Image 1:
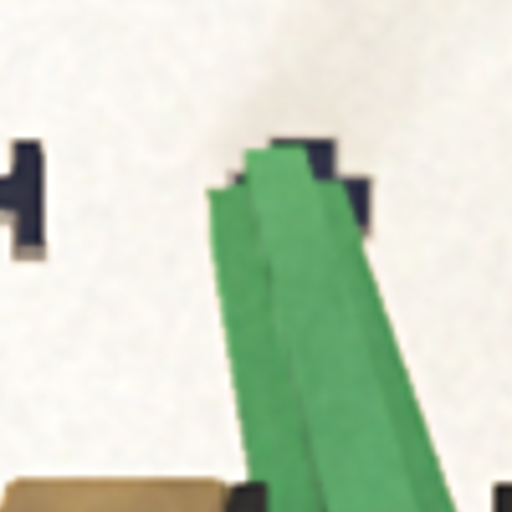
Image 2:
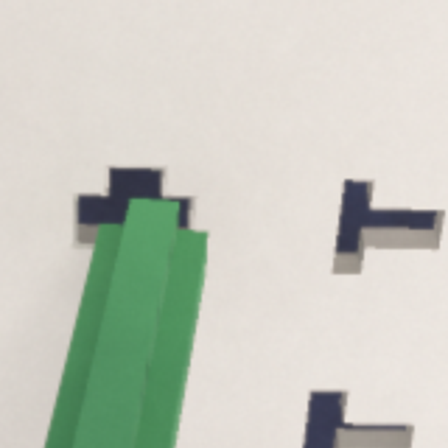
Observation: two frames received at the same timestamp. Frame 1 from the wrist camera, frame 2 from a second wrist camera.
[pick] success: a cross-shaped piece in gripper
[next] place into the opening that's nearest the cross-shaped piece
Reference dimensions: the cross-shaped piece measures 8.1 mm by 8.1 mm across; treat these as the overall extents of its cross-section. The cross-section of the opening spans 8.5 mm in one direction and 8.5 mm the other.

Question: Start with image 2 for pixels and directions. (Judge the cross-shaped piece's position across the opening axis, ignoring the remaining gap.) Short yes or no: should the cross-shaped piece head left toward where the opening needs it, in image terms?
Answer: Yes
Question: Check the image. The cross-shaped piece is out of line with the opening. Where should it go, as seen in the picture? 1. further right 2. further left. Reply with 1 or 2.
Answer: 2
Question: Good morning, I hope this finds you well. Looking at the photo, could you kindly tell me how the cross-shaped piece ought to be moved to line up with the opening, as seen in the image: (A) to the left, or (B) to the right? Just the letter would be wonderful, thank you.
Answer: A
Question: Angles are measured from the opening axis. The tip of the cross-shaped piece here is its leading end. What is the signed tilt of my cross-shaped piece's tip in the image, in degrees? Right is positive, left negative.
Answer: 8°
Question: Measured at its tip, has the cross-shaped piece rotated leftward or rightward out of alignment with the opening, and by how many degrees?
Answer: Rightward, 8°
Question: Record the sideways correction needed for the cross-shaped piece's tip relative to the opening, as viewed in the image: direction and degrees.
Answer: Left, 8°
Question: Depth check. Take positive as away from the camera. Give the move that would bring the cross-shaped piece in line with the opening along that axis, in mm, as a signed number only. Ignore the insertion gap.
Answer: -0.7
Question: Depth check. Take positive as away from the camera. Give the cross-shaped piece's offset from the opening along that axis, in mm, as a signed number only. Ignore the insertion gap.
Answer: +0.7
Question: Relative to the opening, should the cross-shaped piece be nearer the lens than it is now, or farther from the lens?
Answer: Nearer
